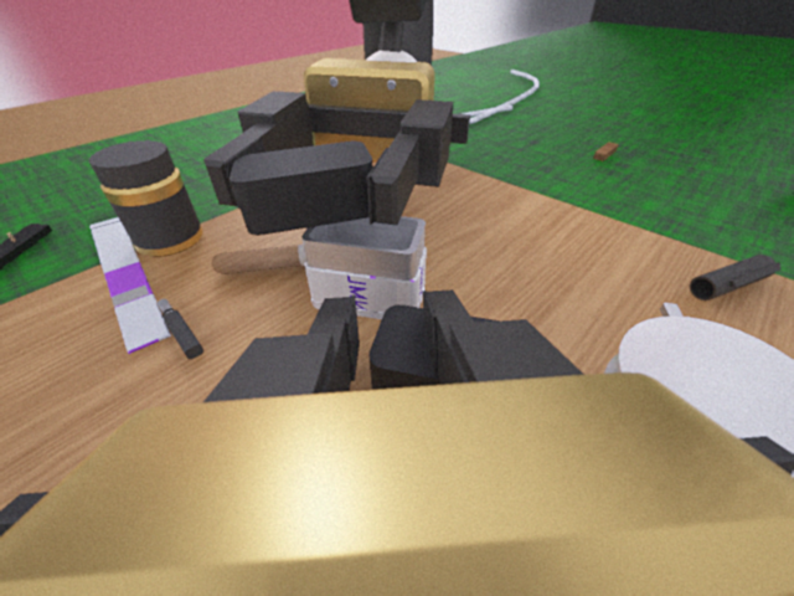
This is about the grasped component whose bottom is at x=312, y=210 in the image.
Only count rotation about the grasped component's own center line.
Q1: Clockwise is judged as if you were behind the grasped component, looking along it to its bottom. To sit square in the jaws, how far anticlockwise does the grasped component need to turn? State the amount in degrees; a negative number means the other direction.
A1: -27

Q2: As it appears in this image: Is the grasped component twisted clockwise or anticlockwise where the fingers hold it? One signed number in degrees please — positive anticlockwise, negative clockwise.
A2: 27

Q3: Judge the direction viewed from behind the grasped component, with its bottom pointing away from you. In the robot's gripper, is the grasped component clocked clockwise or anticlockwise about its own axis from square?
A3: anticlockwise

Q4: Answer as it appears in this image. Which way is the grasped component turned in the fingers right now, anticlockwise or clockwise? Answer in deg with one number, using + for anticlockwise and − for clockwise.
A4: 27
